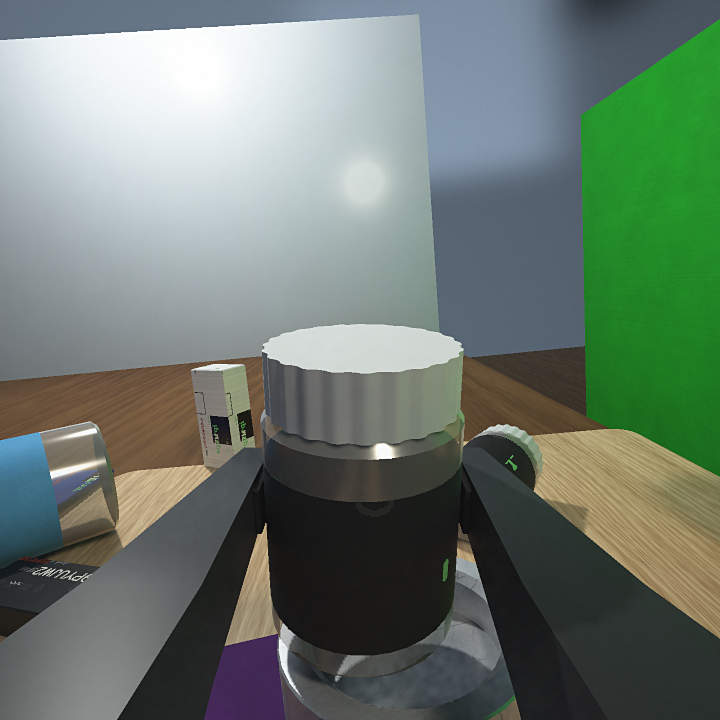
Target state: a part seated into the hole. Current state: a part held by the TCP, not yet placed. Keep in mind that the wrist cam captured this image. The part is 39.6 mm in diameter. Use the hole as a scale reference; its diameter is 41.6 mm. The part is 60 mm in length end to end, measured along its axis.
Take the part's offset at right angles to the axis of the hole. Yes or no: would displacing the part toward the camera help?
Yes

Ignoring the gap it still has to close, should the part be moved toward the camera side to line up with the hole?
Yes

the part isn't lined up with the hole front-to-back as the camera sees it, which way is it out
back, away from the camera

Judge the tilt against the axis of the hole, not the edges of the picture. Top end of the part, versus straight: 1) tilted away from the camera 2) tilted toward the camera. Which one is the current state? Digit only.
2

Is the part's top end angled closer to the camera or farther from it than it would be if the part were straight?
It's angled closer to the camera.

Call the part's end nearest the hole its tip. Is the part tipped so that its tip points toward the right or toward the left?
Its tip points toward the left.

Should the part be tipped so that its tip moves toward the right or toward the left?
Its tip should move toward the right.

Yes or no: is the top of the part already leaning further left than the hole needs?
no

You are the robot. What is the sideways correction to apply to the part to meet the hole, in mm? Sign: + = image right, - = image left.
+9 mm
